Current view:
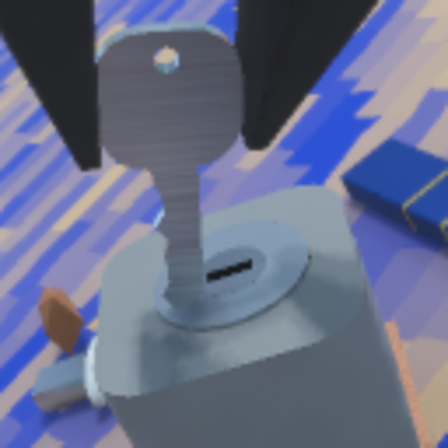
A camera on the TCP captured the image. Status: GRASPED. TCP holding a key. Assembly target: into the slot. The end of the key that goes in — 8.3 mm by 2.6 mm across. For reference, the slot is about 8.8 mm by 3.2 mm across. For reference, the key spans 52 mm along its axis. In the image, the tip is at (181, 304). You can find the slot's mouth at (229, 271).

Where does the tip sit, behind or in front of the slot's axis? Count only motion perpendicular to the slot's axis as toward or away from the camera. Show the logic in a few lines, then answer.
Tip at (181, 304), slot at (229, 271)
Gap along the axis ≈ 0.6 mm
Pushed straight in, it lands at (182, 306)
Its miss has a component of 12.3 px toward the viewer
Scale that way ≈ 3.04 px/mm
Offset = 12.3 / 3.04 = 4.0 mm
Final answer: In front
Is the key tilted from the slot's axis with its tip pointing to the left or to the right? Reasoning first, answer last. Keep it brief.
Tip at (181, 304)
50 mm back along its center line: (164, 40)
If it were straight, that would be at (64, 62)
The difference has a component of 99.8 px to the right
At about 6.51 px/mm, that's 99.8 / 6.51 = 15.3 mm
Its rear end leans asin(15.3 / 50) = 18° that way, so its tip points to the left
Final answer: Left
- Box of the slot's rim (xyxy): [206, 259, 252, 283]
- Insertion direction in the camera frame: [0.36, 0.75, 0.55]
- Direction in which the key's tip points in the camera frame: [0.05, 0.81, 0.58]
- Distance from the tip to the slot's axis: 11.3 mm
